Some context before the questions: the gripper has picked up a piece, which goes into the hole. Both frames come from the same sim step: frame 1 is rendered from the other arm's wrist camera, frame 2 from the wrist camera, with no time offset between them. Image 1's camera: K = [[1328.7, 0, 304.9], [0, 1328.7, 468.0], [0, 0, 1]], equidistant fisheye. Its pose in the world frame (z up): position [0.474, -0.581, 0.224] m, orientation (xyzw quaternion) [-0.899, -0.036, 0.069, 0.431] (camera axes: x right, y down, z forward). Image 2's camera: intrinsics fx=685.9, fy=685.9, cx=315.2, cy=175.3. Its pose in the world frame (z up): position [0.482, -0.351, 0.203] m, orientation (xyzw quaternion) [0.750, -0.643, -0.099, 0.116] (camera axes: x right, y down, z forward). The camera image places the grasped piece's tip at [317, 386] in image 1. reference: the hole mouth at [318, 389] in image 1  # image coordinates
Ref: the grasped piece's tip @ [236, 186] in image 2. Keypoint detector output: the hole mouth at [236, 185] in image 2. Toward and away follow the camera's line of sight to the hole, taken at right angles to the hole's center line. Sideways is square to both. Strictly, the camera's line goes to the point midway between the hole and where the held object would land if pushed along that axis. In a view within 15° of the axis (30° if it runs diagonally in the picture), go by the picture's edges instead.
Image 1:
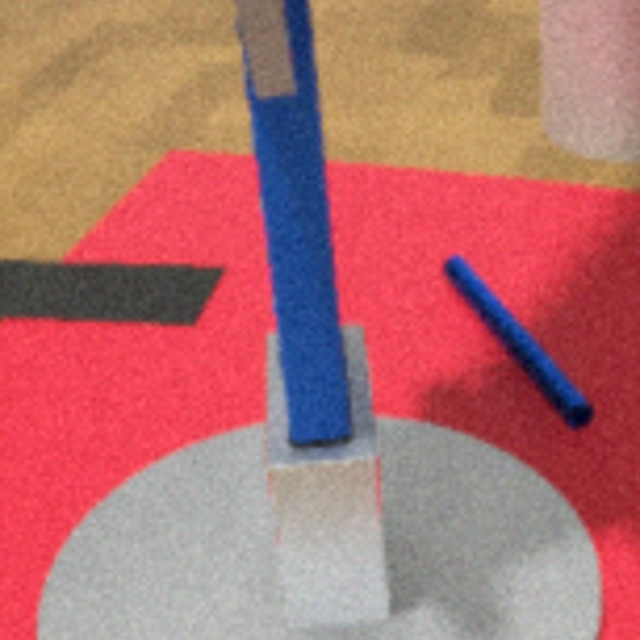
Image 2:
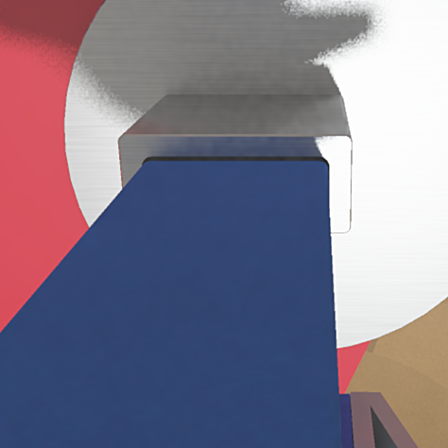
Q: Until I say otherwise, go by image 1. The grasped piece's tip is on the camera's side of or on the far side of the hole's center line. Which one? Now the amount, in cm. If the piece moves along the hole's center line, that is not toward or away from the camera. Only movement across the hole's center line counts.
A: 0.00 cm
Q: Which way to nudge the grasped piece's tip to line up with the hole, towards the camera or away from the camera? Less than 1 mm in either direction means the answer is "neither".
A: neither
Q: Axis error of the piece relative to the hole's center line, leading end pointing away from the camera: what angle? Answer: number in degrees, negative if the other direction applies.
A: 0
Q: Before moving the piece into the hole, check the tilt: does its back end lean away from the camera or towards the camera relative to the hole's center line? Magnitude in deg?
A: 0°
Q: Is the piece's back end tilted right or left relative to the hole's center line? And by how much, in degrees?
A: 0°
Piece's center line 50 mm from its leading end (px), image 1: [296, 185]
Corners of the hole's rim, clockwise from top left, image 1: [286, 341], [344, 335], [354, 444], [289, 450]
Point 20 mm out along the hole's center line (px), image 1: [310, 314]
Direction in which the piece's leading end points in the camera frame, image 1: [0.09, 0.78, 0.62]
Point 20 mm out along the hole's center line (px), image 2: [225, 216]
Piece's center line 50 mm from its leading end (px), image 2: [200, 286]
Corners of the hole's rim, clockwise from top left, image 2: [140, 156], [330, 156], [329, 213], [145, 213]
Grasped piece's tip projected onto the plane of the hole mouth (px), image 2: [236, 185]
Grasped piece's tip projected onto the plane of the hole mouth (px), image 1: [318, 389]
